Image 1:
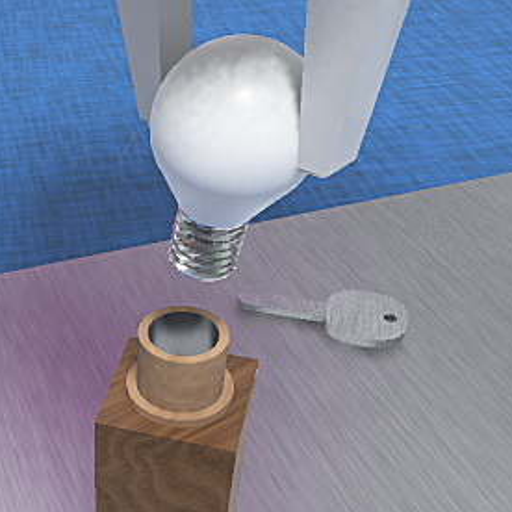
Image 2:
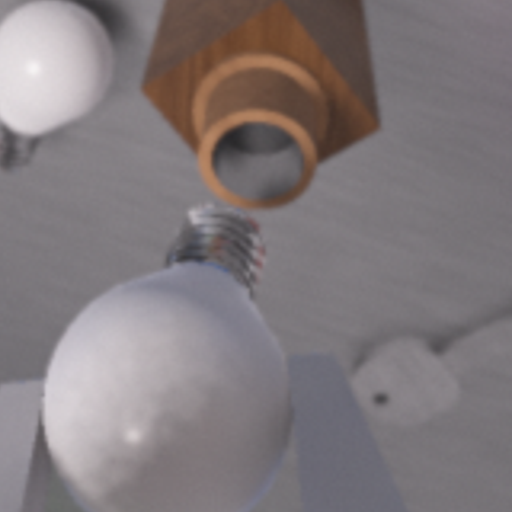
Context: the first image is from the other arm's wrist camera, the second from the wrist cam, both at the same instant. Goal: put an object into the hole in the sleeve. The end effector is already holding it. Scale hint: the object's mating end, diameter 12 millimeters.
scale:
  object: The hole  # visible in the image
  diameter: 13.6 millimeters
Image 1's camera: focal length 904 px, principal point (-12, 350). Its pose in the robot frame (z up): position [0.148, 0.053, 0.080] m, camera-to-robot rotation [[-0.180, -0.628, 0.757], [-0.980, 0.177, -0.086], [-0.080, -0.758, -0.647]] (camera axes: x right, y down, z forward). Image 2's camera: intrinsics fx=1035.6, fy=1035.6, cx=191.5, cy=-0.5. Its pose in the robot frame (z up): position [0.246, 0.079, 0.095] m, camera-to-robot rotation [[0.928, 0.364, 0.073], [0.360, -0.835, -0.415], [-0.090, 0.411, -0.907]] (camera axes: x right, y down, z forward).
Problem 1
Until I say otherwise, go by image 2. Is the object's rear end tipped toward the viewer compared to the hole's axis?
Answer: No

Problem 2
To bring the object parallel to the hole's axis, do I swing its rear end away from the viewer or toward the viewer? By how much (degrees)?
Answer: Toward, 2°

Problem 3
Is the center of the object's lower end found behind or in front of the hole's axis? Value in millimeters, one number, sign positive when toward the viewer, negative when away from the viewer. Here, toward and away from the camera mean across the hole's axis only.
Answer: 0.5

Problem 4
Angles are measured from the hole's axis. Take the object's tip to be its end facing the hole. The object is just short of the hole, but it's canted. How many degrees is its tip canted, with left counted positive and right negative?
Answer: -8°

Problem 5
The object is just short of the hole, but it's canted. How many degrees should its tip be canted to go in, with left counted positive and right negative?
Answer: +8°

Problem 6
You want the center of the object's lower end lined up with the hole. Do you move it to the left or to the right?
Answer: Right

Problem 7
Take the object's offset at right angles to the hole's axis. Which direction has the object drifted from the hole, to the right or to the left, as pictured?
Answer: It has drifted to the left.
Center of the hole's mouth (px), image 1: (183, 333)
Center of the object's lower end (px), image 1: (201, 260)
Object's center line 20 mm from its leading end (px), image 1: (225, 164)
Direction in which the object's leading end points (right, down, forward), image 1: [-0.02, 0.68, 0.73]
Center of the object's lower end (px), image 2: (223, 239)
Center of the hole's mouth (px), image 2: (257, 161)
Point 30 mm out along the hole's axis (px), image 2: (248, 301)
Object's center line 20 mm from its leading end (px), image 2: (185, 352)
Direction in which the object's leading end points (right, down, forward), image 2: [0.24, -0.43, 0.87]
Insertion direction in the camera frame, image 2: [0.09, -0.41, 0.91]
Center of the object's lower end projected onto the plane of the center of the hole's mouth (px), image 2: (231, 156)
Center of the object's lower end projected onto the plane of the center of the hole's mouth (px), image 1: (193, 344)

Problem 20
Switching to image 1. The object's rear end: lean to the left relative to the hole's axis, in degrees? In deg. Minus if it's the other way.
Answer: -7

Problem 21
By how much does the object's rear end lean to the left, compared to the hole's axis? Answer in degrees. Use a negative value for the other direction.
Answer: -7
